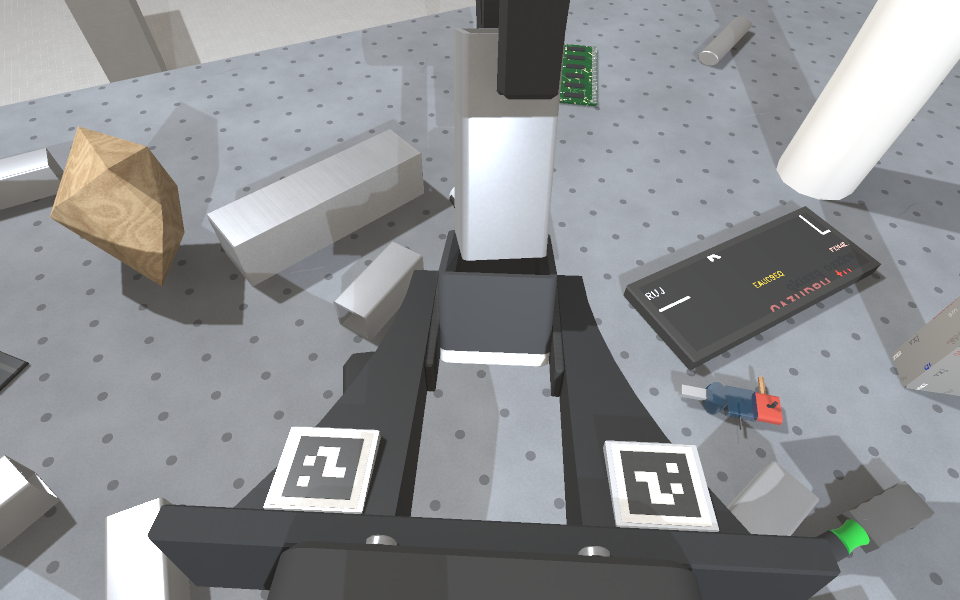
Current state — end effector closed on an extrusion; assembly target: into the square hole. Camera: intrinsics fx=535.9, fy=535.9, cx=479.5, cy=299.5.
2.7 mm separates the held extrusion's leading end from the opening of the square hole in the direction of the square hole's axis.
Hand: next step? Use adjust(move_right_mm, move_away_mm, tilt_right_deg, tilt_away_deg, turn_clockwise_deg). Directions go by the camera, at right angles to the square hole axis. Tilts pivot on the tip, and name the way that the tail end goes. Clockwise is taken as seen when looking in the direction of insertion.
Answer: adjust(0.1, -0.1, 0, 0, 11)

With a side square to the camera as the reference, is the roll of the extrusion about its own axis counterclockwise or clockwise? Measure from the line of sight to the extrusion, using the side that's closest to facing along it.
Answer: counterclockwise

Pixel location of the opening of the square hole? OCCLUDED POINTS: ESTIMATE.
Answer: [498, 251]

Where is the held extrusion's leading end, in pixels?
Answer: [498, 241]

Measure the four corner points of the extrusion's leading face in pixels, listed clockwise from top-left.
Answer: [454, 228], [529, 225], [547, 257], [462, 260]

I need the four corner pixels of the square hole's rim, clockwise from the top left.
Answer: [461, 234], [537, 237], [541, 271], [454, 268]

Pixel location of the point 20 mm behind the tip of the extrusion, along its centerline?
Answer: [501, 161]

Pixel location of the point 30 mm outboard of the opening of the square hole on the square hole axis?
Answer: [503, 128]

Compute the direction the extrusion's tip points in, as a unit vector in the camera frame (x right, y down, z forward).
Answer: [-0.02, 0.87, 0.49]

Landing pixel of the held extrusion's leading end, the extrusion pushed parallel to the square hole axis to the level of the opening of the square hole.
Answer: [498, 251]

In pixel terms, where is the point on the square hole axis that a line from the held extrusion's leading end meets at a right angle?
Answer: [498, 242]
